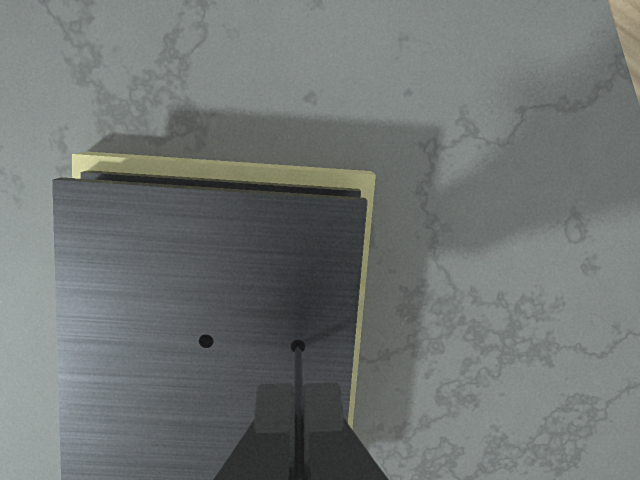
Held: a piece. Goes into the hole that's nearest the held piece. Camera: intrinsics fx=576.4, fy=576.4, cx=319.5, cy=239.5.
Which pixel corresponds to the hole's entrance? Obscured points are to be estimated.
(298, 346)
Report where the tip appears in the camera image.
(297, 346)
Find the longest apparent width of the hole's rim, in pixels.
15
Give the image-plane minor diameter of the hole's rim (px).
14
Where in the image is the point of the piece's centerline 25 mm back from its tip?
(298, 398)
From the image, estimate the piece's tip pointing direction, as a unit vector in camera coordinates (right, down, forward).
[-0.04, -0.32, 0.95]
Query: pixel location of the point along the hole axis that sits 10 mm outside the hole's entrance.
(297, 361)
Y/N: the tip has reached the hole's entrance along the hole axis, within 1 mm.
Yes
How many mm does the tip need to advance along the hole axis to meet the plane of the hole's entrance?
0.2 mm
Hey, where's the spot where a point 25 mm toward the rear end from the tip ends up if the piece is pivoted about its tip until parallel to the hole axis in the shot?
(296, 388)
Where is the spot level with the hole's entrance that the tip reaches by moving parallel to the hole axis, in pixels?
(298, 346)
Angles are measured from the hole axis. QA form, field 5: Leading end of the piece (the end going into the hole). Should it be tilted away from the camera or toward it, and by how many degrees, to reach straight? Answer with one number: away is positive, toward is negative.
6°
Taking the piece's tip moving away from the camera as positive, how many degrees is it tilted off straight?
-6°
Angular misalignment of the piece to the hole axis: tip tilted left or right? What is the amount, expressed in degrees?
2° left
